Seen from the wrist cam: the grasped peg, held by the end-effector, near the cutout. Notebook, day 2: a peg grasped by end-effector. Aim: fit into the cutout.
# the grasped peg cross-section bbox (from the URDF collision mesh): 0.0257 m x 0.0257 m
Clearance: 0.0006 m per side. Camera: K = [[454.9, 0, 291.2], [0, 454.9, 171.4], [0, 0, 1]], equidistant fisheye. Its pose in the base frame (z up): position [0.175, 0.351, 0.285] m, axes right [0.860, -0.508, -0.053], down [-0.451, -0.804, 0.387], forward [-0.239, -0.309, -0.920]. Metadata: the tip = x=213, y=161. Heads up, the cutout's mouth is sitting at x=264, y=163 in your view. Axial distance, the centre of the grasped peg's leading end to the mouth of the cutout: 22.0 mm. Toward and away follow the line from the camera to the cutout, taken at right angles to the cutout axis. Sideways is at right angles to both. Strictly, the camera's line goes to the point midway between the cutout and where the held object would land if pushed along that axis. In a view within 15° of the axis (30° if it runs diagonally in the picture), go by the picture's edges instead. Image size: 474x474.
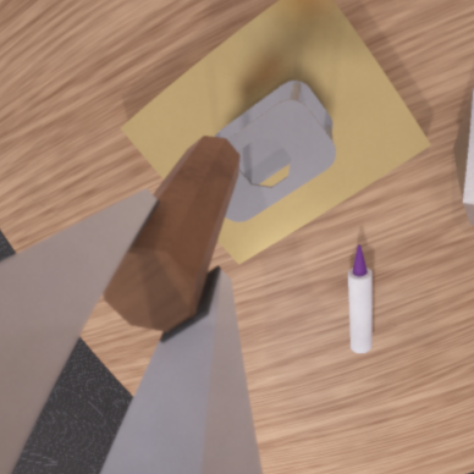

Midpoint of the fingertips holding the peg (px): x=168, y=249
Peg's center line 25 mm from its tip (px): x=203, y=179
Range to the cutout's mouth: 23.9 cm
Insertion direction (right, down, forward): [0.05, -0.39, 0.92]
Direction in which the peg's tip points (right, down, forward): [0.00, -0.33, 0.95]
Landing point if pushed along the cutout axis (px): x=222, y=146
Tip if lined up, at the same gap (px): x=259, y=180

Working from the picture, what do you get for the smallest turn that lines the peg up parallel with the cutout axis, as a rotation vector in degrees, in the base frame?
[2, -5, 0]

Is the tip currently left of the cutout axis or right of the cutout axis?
Left

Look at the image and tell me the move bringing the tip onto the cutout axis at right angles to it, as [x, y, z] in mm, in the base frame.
[14.3, -19.2, 0.0]

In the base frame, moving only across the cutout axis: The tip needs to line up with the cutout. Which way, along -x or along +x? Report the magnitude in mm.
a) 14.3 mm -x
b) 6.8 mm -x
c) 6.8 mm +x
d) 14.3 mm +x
d

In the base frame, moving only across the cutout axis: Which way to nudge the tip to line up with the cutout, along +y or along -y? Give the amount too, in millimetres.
19.2 mm -y

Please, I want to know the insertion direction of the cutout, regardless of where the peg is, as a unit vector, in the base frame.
[0.00, 0.00, -1.00]

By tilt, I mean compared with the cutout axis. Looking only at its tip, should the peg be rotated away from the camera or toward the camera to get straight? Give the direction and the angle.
Toward the camera, 5°
